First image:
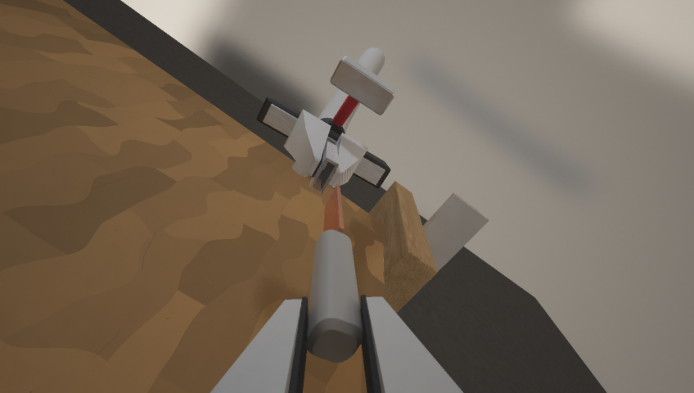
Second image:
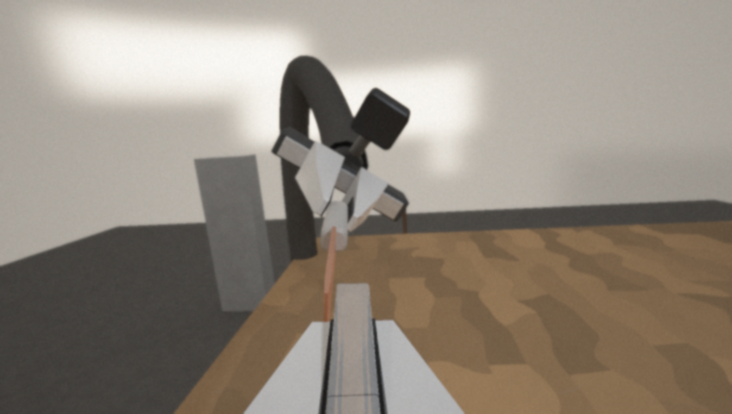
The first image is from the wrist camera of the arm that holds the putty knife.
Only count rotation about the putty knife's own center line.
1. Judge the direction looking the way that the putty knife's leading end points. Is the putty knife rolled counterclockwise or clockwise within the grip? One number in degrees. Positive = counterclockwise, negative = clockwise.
-27
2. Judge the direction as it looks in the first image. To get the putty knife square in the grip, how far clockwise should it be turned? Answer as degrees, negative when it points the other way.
-27
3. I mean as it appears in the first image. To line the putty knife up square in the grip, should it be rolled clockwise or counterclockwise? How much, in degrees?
27 deg counterclockwise
